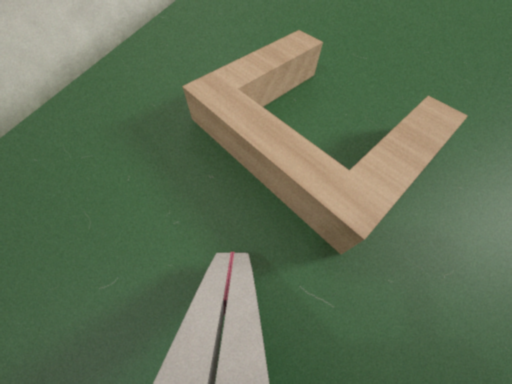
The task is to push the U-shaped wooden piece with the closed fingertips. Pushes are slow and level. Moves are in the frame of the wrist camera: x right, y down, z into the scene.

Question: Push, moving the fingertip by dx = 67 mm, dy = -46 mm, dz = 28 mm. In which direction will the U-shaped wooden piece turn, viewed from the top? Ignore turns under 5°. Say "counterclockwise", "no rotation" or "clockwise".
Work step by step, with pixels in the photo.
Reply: The push goes from (232, 258) to (335, 178).
In the photo, it goes mostly right.
The center of mass is at (303, 126). Projected to the push's height, it's at (302, 132).
The push's line passes below the center of mass.
Pushing right, below the center of mass, turns it counterclockwise.
Answer: counterclockwise

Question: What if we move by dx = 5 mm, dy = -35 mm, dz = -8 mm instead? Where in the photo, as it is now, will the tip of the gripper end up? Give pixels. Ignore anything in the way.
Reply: (240, 194)
